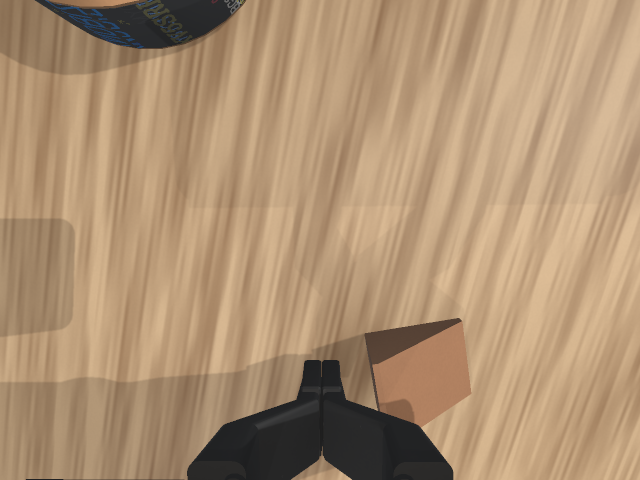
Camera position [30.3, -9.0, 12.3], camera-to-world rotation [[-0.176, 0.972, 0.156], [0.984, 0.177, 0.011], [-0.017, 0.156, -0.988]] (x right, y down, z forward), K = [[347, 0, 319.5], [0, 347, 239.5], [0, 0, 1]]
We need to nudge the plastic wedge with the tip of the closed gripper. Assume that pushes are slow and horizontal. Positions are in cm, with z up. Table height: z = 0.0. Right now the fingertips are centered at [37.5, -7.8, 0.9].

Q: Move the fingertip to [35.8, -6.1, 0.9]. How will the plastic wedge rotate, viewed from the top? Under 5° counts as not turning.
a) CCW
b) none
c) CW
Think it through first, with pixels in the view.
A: The push goes from [322, 390] to [377, 356].
In the view, it goes mostly right.
The center of mass is at [409, 375].
The push's line passes above the center of mass.
Pushing right, above the center of mass, turns it clockwise.
Answer: c
